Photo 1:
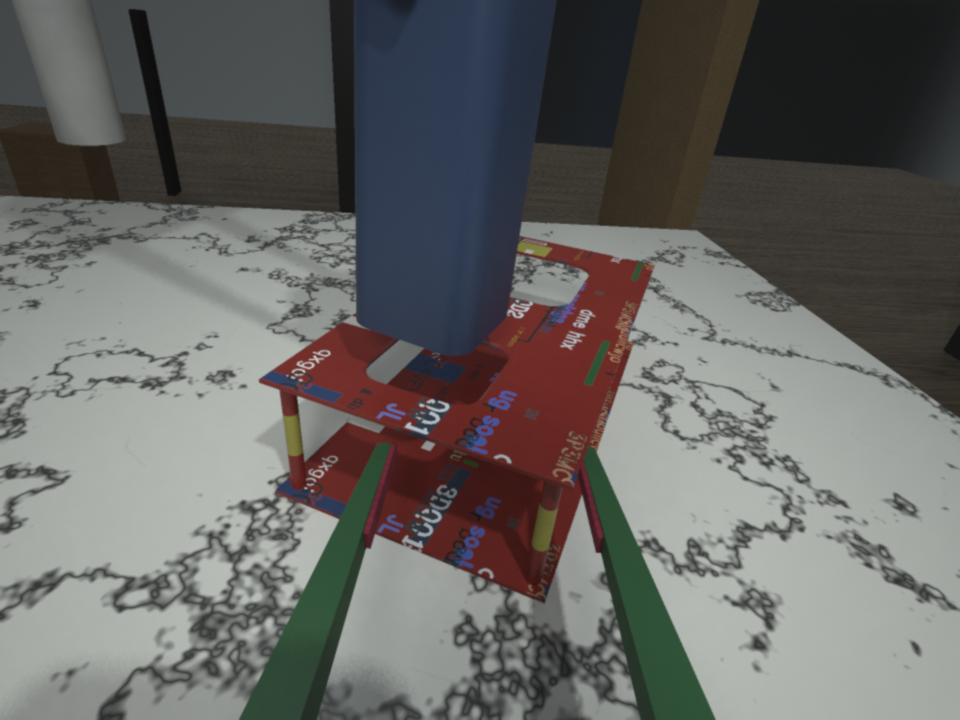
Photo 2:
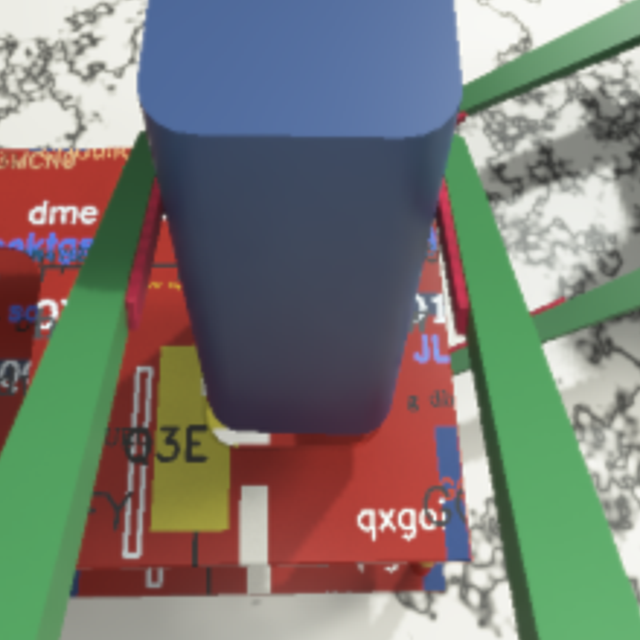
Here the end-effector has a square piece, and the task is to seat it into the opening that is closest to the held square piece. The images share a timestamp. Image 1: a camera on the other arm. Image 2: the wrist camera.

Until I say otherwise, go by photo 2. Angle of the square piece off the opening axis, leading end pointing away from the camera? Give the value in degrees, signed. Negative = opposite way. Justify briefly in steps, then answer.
If it were straight, the square piece would be seen about 18° from end-on
It's seen about 19° from end-on
Its upper end leans 19 - 18 = 1° farther from the camera, so its leading end points closer to the camera
So: -1

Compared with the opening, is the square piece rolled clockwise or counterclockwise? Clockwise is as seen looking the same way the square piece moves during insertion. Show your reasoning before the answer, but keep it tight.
Across its leading end, its midline runs from (212, 337) to (389, 341)
Matched to the opening, that would run from (211, 340) to (389, 337)
So it's rolled about 2° clockwise
So: Clockwise

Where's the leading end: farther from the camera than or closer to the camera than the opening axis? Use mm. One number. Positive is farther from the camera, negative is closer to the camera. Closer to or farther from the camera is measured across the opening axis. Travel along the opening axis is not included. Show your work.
Photo 2: leading end at (300, 339), opening at (292, 354)
Photo 1: leading end at (434, 315), opening at (440, 360)
Let g be the gap along the axis, d the offset away from photo 2's camera, and s the offset to the right in photo 2
s ≈ 1.7 mm
In photo 2 it looks 3.0 mm out along the axis: 0.29 g + 0.96 d - 0.01 s = 3.0
In photo 1 it looks 13.8 mm out along the axis: 0.85 g - 0.24 d - 0.47 s = 13.8
Solving: g = 16.6 mm, d = -1.9 mm
So: -1.9

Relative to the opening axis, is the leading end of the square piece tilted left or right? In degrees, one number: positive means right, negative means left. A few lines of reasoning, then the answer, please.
Leading end at (300, 339)
50 mm back along its center line: (300, 240)
If it were straight, that would be at (303, 246)
The difference has a component of 3.1 px left
At about 5.67 px/mm, that's 3.1 / 5.67 = 0.5 mm
Its upper end leans asin(0.5 / 50) = 1° that way, so its leading end points right
So: 1

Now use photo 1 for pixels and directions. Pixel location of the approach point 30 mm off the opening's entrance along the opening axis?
(445, 274)

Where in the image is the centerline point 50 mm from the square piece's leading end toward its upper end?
(448, 145)

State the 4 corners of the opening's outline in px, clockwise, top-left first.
(356, 372), (415, 322), (515, 349), (471, 409)

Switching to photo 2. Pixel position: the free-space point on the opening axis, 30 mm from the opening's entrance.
(293, 308)

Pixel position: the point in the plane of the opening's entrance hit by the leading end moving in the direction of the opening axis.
(300, 363)

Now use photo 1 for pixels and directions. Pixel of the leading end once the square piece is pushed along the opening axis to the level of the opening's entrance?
(432, 361)
